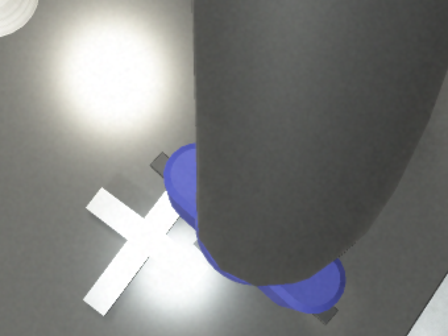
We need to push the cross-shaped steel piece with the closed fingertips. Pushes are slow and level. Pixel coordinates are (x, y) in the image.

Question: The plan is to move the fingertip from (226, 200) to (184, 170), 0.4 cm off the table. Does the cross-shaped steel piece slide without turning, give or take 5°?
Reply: No

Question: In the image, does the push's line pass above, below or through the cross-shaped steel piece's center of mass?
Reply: Above it

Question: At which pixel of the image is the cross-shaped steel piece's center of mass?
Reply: (147, 237)
